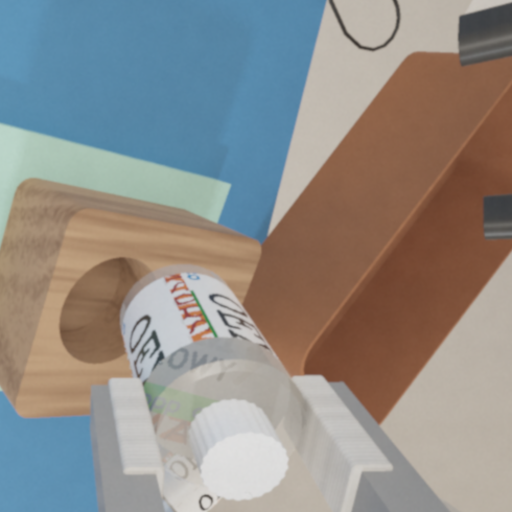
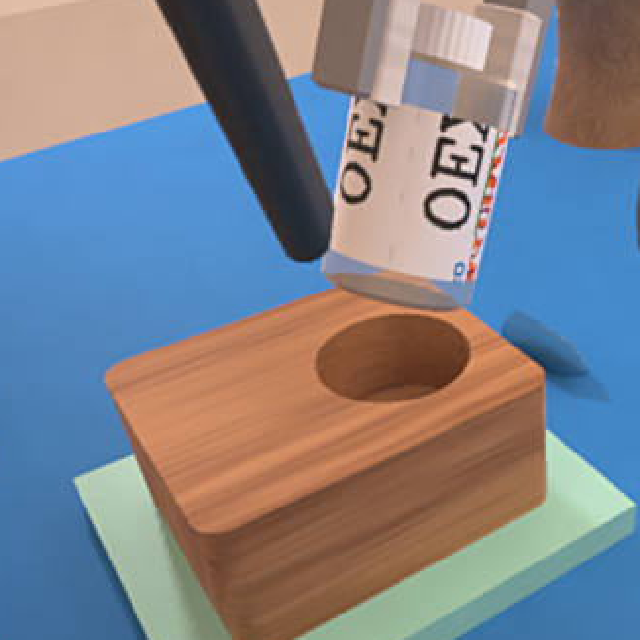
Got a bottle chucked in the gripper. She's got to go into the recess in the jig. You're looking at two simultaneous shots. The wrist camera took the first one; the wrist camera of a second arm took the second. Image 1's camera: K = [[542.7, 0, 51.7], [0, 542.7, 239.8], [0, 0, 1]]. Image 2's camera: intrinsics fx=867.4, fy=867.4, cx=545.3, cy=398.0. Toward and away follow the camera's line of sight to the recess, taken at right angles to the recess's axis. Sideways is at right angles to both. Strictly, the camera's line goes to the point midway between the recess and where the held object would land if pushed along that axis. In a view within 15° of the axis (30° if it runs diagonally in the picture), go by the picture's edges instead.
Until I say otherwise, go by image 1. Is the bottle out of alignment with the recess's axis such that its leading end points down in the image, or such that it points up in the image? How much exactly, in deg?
17 deg up
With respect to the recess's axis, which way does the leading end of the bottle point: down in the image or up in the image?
up
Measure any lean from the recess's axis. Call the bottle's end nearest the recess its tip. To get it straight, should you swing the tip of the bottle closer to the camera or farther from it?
closer
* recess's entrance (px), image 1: [111, 312]
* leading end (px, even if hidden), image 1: [176, 314]
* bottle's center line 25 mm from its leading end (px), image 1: [193, 352]
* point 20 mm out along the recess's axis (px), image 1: [139, 334]
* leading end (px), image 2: [395, 291]
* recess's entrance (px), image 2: [393, 355]
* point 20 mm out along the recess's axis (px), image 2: [385, 300]
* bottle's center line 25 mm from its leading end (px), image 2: [413, 202]
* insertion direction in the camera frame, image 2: [0.01, 0.79, 0.62]
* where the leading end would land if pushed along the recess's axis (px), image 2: [407, 381]
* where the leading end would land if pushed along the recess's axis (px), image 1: [128, 280]
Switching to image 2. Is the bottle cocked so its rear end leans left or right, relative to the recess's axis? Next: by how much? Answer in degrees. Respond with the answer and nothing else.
19 deg right
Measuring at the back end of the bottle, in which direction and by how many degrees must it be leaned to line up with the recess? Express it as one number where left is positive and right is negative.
+19°
